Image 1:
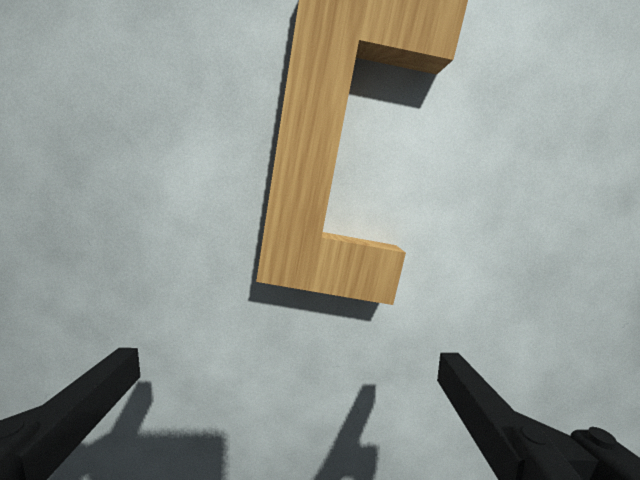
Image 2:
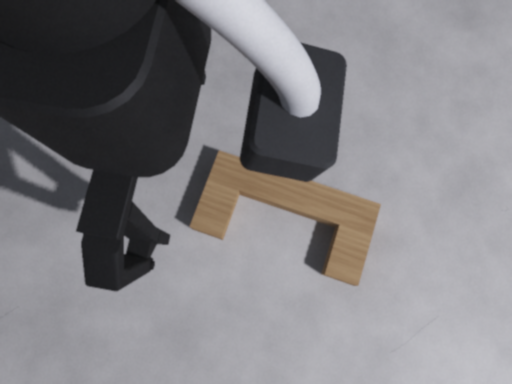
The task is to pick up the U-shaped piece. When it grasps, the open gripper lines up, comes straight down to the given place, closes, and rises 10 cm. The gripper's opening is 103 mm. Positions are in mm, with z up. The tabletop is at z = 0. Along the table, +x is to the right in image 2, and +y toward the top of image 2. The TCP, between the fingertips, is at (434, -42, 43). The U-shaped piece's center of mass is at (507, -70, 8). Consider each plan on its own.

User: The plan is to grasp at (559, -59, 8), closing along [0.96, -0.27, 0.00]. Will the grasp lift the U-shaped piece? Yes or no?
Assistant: No

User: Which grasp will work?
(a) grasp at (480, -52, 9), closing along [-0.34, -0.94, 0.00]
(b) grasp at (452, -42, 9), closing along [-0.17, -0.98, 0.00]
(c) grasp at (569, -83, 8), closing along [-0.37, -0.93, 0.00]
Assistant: (a)

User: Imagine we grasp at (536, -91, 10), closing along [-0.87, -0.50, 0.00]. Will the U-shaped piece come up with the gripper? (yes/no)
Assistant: yes
